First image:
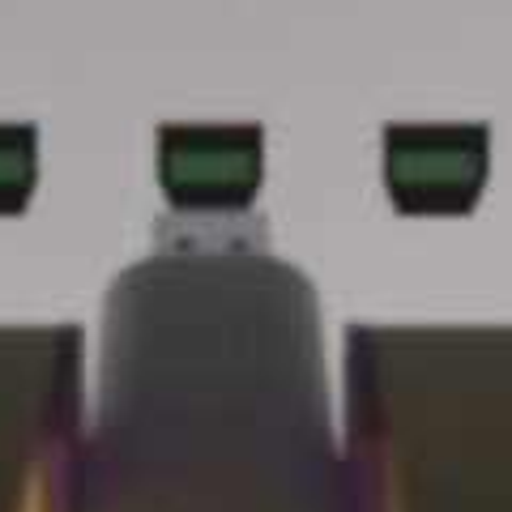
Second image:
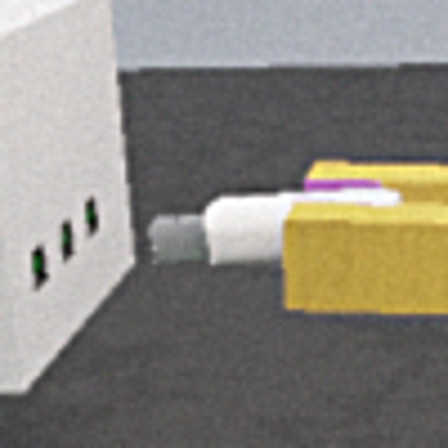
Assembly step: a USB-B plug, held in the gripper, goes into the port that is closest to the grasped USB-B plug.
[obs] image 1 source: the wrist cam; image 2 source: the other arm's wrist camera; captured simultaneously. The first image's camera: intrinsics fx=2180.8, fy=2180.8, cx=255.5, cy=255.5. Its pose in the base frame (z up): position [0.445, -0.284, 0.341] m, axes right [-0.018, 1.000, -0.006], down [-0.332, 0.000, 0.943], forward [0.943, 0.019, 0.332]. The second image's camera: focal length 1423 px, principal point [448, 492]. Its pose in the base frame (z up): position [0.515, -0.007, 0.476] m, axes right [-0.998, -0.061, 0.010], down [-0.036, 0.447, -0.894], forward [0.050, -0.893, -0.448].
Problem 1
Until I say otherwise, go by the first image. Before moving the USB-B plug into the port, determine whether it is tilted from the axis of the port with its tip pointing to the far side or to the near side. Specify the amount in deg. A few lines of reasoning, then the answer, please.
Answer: Tip at [210, 257]
30 mm back along its center line: [213, 477]
If it were straight, that would be at [209, 430]
The difference has a component of 47.4 px to the far side
At about 15.82 px/mm, that's 47.4 / 15.82 = 3.0 mm
Its rear end leans asin(3.0 / 30) = 6° that way, so its tip points to the near side
So: Near side, 6°
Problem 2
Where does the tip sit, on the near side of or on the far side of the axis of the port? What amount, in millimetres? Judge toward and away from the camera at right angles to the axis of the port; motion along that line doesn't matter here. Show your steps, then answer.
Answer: The first image: tip at [210, 257], port at [210, 170]
The second image: tip at [156, 239], port at [67, 240]
Let g be the gap along the axis, d the offset away from the first image's camera, and s the offset to the right in the first image
s ≈ 0.0 mm
In the first image it looks 6.1 mm out along the axis: 0.29 g + 0.96 d = 6.1
In the second image it looks 17.6 mm out along the axis: 0.95 g - 0.09 d - 0.3 s = 17.6
Solving: g = 18.6 mm, d = 0.7 mm
So: Far side, 0.7 mm
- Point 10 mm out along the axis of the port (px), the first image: [210, 210]
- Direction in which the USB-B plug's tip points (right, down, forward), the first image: [-0.02, -0.42, 0.90]
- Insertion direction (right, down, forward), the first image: [-0.02, -0.33, 0.94]
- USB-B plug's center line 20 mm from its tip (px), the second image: [253, 232]
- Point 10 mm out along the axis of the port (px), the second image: [115, 241]
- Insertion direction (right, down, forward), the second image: [-1.00, -0.04, 0.05]
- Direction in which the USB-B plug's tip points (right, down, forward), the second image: [-0.99, 0.05, 0.10]
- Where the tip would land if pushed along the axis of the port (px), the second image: [66, 236]
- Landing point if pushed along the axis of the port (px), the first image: [210, 178]
